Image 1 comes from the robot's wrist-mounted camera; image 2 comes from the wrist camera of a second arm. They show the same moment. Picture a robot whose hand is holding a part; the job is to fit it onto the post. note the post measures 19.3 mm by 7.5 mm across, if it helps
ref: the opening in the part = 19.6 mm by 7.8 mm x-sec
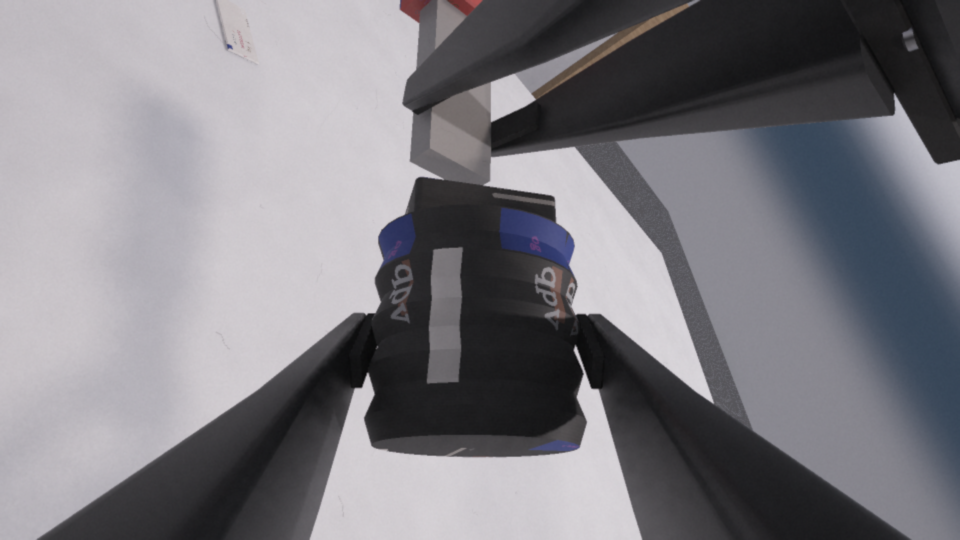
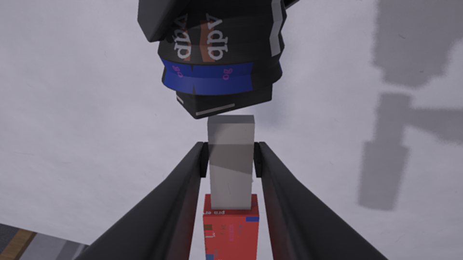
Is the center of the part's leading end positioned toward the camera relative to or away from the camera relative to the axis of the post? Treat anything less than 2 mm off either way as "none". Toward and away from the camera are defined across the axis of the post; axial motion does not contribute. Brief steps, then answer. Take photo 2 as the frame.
Photo 2: leading end at [224, 100], post at [231, 119]
Photo 1: leading end at [477, 207], post at [451, 171]
Let g be the gap along the axis, d the offset away from photo 2's camera, and s the offset to the right in photo 2
s ≈ -2.7 mm
In photo 2 it looks 7.0 mm out along the axis: 0.88 g + 0.47 d + 0.01 s = 7.0
In photo 1 it looks 6.2 mm across the axis (right is positive): -0.63 d - 0.78 s = 6.2
Solving: g = 11.5 mm, d = -6.5 mm
Answer: Toward

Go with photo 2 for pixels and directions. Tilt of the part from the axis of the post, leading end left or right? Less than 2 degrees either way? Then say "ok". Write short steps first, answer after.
Leading end at [224, 100]
30 mm back along its center line: [221, 14]
If it were straight, that would be at [222, 14]
The difference has a component of 1.4 px left
At about 3.14 px/mm, that's 1.4 / 3.14 = 0.4 mm
Its back end leans asin(0.4 / 30) = 1° that way, so its leading end points right
Answer: ok

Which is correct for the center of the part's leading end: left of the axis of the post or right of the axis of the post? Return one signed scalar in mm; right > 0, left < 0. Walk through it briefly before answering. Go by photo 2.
Leading end at [224, 100], post at [231, 119]
Gap along the axis ≈ 11.5 mm
Pushed straight on, it lands at [224, 126]
Its miss has a component of 6.6 px left
Scale that way ≈ 2.48 px/mm
Offset = 6.6 / 2.48 = 2.7 mm
Answer: -2.7

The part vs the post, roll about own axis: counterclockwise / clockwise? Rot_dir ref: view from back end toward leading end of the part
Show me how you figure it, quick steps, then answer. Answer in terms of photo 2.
Across its leading end, its midline runs from [184, 109] to [258, 92]
Matched to the post, that would run from [182, 100] to [265, 99]
So it's rolled about 29° counterclockwise
Answer: Counterclockwise

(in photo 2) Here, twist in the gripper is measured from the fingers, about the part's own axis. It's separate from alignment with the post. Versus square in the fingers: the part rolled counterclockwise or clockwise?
Clockwise
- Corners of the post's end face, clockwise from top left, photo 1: [409, 161], [429, 148], [490, 181], [470, 192]
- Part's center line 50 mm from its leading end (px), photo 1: [476, 433]
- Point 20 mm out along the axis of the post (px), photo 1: [448, 246]
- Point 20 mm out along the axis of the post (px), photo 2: [231, 72]
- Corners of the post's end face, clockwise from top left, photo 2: [208, 114], [253, 114], [255, 123], [207, 123]
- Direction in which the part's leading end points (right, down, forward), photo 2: [0.02, 0.86, 0.51]
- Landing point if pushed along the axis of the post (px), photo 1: [477, 164]
